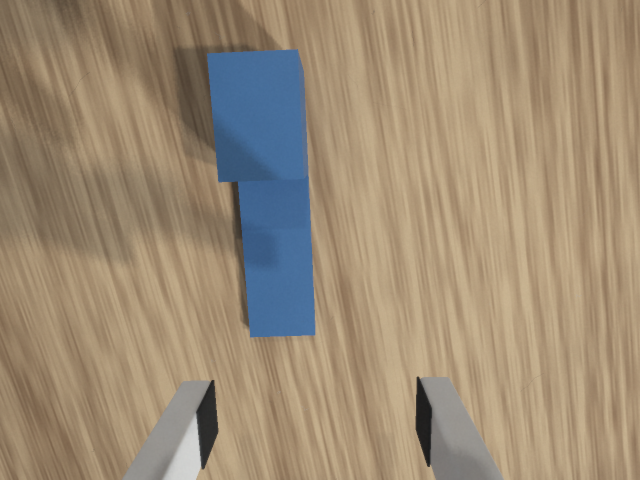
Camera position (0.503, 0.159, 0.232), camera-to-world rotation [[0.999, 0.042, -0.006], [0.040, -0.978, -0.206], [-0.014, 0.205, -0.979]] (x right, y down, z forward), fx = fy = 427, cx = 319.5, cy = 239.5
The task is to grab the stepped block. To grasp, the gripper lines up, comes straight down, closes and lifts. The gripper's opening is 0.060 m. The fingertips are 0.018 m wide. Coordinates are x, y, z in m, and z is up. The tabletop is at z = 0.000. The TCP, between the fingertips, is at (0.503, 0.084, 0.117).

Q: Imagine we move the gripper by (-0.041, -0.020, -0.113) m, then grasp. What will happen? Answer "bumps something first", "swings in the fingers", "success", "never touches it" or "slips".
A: bumps something first

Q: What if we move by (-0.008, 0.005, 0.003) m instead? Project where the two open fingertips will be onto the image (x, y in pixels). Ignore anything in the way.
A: (185, 396) and (390, 393)

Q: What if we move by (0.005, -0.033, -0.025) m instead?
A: (248, 445) and (408, 444)

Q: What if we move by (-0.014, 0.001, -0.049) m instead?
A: (213, 333) and (358, 331)

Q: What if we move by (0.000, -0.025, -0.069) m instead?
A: (253, 367) and (381, 365)
